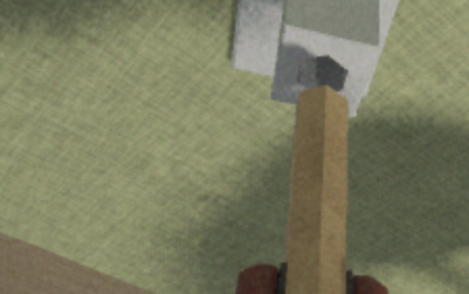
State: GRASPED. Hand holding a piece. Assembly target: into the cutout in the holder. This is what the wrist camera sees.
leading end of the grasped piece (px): [321, 106]
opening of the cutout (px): [322, 75]
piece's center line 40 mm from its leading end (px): [314, 266]
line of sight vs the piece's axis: 43.1°
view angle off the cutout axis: 42.5°
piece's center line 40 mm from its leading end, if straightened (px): [308, 269]
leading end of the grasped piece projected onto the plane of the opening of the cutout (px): [324, 66]
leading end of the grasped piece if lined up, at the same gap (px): [318, 115]
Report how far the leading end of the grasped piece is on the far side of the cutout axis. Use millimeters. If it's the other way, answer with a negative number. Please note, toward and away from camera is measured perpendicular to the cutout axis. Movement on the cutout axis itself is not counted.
-2.7
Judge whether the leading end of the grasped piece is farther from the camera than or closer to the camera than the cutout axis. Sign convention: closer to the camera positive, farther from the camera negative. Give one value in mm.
2.7
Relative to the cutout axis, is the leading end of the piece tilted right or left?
left
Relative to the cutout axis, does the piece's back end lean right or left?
right
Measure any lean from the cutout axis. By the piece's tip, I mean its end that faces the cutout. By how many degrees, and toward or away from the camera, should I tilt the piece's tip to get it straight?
1.7 degrees, toward the camera.
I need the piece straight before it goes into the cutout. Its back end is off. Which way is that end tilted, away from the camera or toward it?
Toward the camera.
